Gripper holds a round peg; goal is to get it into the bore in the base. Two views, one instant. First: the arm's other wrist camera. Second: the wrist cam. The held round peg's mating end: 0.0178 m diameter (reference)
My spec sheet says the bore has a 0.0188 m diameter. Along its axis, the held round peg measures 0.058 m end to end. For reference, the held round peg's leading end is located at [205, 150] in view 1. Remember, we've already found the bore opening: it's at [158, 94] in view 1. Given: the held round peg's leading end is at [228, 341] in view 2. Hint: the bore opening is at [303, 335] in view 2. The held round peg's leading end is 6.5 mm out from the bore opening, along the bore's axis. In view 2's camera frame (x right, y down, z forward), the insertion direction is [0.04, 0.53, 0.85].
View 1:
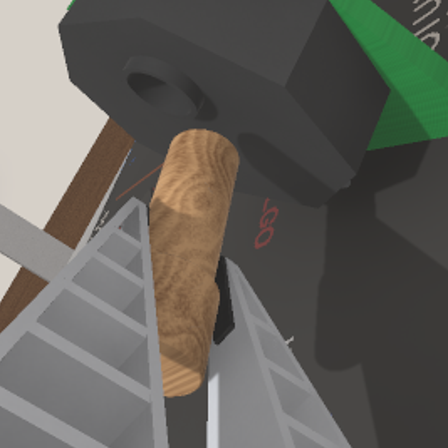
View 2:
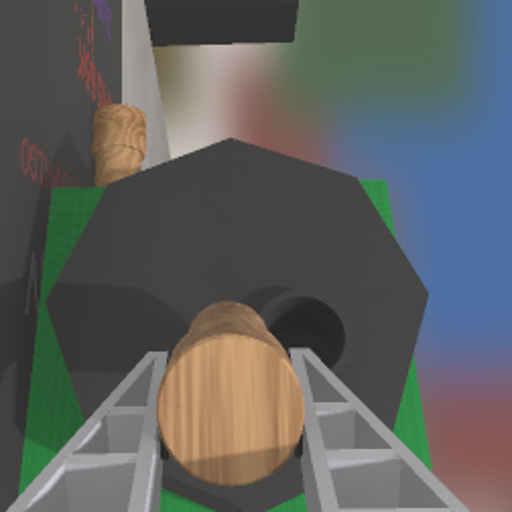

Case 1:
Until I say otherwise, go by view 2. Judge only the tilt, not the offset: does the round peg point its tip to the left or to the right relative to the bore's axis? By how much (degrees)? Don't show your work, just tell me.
left, 4°

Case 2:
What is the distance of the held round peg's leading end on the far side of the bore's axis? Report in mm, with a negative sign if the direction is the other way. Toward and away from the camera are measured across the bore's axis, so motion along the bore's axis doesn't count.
-6

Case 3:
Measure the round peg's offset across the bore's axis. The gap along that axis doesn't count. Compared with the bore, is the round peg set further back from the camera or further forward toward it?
Further forward

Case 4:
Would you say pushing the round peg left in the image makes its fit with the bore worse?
Yes

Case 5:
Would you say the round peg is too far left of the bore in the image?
Yes

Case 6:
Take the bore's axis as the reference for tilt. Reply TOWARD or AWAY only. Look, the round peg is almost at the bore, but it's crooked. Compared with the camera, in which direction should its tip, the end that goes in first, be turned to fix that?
TOWARD

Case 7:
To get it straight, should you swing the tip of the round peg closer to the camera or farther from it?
closer
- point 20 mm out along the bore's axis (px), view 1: [119, 159]
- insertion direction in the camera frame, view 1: [0.47, -0.79, 0.40]
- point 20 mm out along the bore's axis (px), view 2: [311, 303]
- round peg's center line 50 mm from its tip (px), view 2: [229, 396]
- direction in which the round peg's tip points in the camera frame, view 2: [0.03, 0.07, 1.00]
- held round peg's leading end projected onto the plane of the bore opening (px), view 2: [228, 350]
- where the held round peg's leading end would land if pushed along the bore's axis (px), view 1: [216, 129]

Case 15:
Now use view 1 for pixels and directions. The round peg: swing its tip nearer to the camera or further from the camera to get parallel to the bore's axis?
nearer

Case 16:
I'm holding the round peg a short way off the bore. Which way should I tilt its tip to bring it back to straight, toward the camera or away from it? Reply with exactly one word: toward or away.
toward
